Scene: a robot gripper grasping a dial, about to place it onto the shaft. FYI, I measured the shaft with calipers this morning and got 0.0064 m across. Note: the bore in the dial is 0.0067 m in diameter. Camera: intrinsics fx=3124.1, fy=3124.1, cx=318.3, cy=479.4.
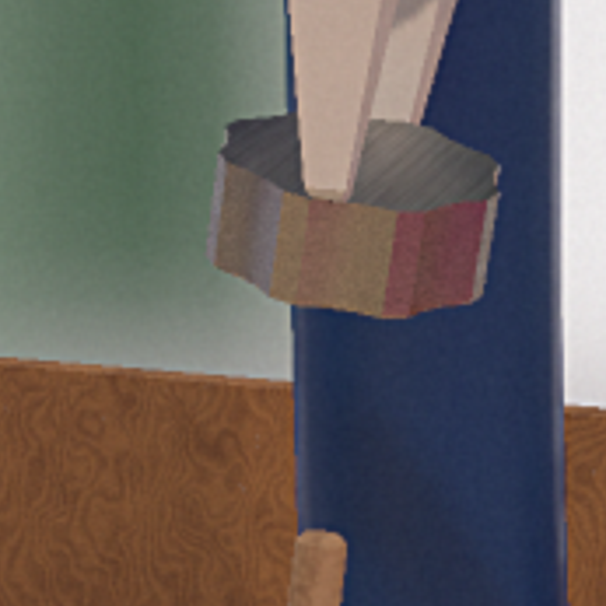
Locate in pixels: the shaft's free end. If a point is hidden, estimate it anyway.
(322, 534)
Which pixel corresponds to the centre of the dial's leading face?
(345, 262)
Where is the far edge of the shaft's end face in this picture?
(322, 531)
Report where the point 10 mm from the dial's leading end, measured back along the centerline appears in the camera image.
(357, 184)
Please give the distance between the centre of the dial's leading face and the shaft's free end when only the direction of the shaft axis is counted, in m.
0.0336 m
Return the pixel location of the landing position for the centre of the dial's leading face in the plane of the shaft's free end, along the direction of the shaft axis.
(313, 535)
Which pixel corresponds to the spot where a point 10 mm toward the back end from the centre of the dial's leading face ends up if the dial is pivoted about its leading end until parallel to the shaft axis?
(355, 179)
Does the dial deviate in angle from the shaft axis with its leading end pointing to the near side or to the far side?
far side
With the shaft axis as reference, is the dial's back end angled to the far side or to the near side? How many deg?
near side, 14.0°
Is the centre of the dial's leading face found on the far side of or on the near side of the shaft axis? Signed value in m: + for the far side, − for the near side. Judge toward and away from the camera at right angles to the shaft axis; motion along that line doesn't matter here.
-0.0011
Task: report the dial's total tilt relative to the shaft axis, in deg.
14.1°
